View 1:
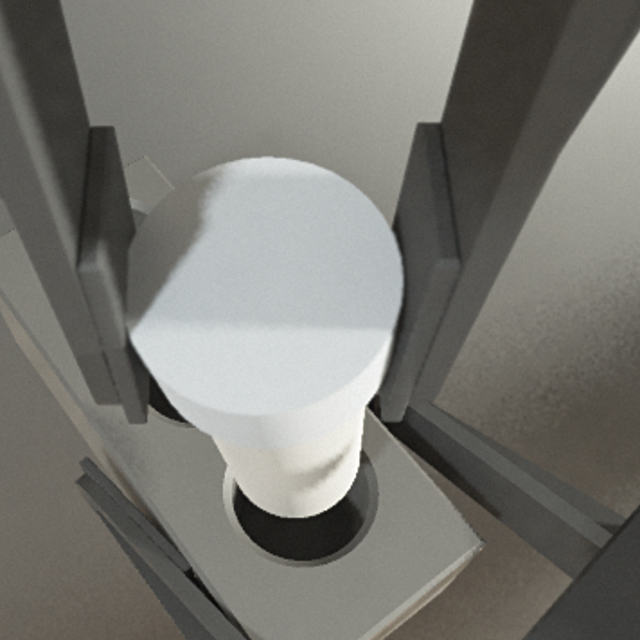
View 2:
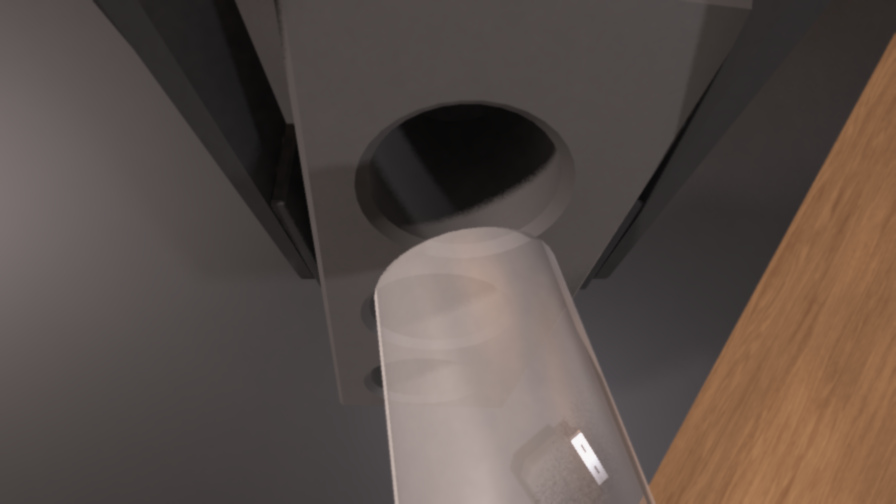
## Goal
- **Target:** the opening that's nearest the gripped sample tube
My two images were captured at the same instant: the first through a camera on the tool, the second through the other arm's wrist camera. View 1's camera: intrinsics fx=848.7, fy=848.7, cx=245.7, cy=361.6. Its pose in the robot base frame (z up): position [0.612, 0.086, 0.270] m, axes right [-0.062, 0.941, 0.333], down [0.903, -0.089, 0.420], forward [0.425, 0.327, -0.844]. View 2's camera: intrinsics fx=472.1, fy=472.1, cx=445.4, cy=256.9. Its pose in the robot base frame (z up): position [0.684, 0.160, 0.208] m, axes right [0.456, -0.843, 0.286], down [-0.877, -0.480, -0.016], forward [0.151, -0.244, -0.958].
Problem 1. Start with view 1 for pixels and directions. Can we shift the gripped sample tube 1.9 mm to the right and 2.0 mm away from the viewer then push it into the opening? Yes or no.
No. That move goes the wrong way. Swing the gripped sample tube's back end 4° to the right and 8° away from the viewer, pivoting on its tip. Shift the gripped sample tube 1.9 mm to the right and 2.0 mm toward the viewer. Then guide it straight in.
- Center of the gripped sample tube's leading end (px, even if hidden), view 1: [294, 454]
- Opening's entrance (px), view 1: [300, 489]
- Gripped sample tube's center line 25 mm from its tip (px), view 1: [287, 417]
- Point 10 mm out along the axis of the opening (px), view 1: [303, 472]
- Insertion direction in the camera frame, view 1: [0.01, 0.45, 0.89]
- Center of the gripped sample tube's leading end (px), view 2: [465, 282]
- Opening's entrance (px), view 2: [464, 193]
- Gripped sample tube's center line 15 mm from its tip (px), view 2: [493, 396]
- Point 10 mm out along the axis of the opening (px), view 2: [468, 251]
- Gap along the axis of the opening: 12.8 mm
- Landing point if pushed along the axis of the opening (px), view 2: [461, 207]
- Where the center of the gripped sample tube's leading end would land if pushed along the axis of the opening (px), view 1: [292, 478]
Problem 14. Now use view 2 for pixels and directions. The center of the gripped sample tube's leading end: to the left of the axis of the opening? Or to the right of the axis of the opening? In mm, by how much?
Left, 0.6 mm
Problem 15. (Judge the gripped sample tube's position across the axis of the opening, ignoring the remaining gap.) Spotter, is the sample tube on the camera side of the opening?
No
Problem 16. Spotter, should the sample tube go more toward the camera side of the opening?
Yes
